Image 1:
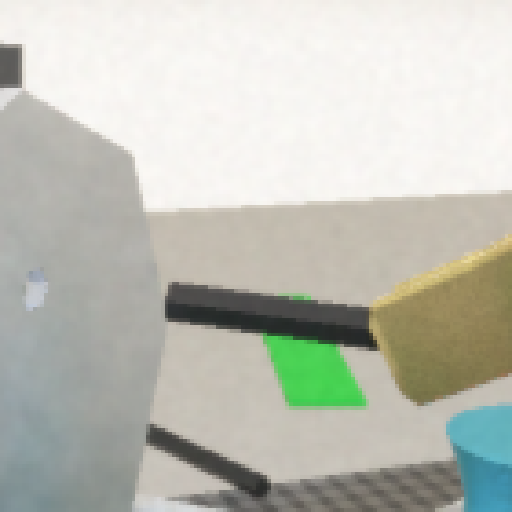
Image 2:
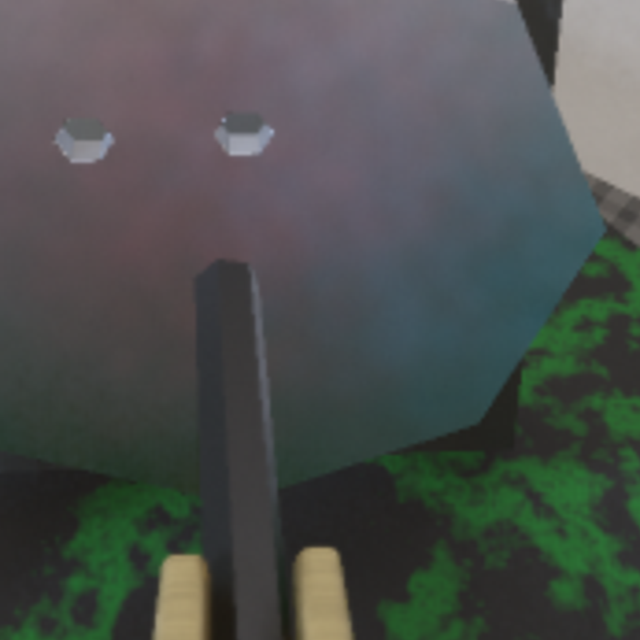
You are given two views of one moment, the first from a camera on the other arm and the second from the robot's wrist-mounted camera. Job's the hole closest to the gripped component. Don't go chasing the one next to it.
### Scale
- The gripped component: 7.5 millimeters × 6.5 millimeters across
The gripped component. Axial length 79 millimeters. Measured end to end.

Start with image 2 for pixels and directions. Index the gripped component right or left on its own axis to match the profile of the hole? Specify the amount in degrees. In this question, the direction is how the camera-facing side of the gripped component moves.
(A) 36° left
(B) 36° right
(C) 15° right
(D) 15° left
D
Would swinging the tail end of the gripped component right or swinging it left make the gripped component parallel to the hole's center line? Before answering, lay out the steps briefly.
Leading end at (226, 282)
30 mm back along its center line: (242, 537)
If it were straight, that would be at (228, 537)
The difference has a component of 14.0 px right
At about 11.19 px/mm, that's 14.0 / 11.19 = 1.3 mm
Its tail end leans asin(1.3 / 30) = 2° that way, so its leading end points left
=> Left
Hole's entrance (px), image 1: (34, 289)
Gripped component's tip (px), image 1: (172, 301)
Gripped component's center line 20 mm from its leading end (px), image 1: (287, 317)
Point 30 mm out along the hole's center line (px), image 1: (187, 312)
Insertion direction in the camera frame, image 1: [-0.89, -0.11, 0.44]
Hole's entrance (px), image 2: (243, 134)
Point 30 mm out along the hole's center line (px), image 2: (248, 306)
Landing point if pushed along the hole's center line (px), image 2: (225, 121)
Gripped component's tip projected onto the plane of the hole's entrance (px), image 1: (27, 279)
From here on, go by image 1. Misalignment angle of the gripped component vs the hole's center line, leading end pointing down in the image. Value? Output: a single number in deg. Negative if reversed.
1
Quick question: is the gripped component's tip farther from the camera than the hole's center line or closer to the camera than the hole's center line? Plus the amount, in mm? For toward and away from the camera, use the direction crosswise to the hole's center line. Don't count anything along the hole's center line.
2.9 mm closer
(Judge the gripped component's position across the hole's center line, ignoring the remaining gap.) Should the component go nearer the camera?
No
